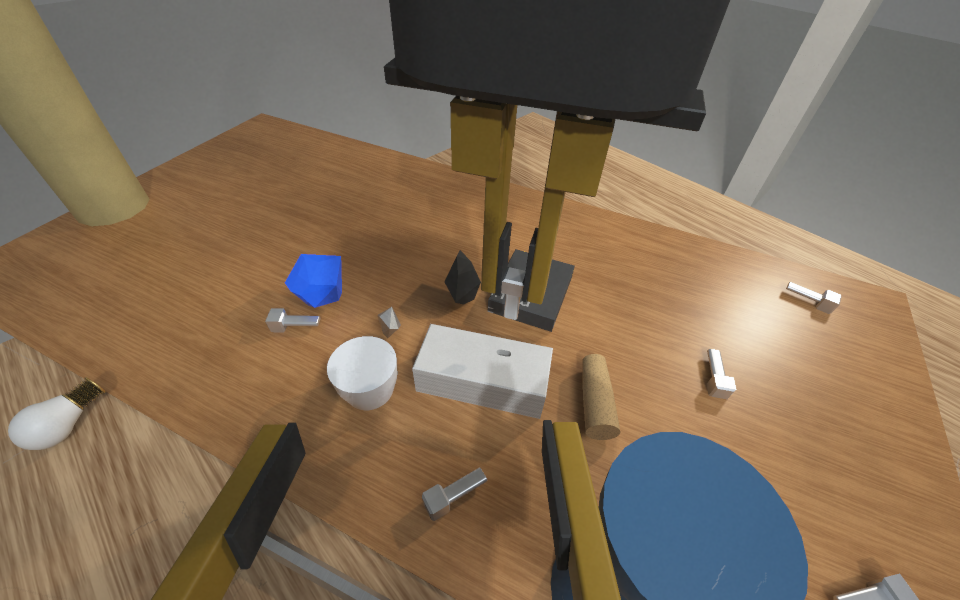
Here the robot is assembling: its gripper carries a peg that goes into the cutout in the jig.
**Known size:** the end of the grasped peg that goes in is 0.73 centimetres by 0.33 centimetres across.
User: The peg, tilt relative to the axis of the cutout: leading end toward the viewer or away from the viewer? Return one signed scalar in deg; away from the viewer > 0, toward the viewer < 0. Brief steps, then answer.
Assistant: If it were straight, the peg would be seen about 41° from end-on
It's seen about 41° from end-on
Its back end leans 41 - 41 = 0°
Answer: 0
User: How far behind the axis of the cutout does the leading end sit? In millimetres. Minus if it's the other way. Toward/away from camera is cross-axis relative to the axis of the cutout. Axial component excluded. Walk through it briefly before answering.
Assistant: Leading end at [510, 316], cutout at [503, 353]
Gap along the axis ≈ 18.3 mm
Pushed straight in, it lands at [507, 338]
Its miss has a component of 14.6 px away from the viewer
Scale that way ≈ 1.49 px/mm
Offset = 14.6 / 1.49 = 9.8 mm
Answer: 9.8
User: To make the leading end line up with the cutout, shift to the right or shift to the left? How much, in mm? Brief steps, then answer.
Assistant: Leading end at [510, 316], cutout at [503, 353]
Gap along the axis ≈ 18.3 mm
Pushed straight in, it lands at [507, 338]
Its miss has a component of 2.2 px to the right
Scale that way ≈ 1.87 px/mm
Offset = 2.2 / 1.87 = 1.2 mm
Answer: left, 1.2 mm
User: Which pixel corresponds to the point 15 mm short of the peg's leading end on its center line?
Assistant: [513, 296]
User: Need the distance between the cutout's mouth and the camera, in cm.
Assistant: 22.9 cm
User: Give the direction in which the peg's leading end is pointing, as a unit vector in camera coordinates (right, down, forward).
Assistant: [-0.03, 0.68, 0.73]
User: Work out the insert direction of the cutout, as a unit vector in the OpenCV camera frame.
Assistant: [-0.03, 0.68, 0.73]
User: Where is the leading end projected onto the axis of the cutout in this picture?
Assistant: [506, 331]
